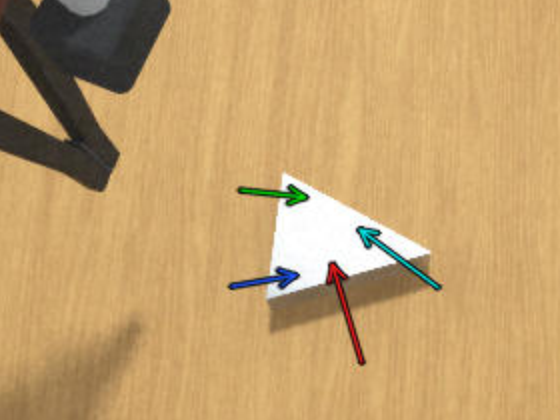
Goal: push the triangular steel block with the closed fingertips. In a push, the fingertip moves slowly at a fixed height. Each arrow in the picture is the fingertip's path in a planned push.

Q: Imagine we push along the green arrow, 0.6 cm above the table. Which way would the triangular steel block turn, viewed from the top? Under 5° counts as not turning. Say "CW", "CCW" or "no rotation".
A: CW

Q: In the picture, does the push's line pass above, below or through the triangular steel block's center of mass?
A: Above it

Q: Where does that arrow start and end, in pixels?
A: From (240, 190) to (305, 197)
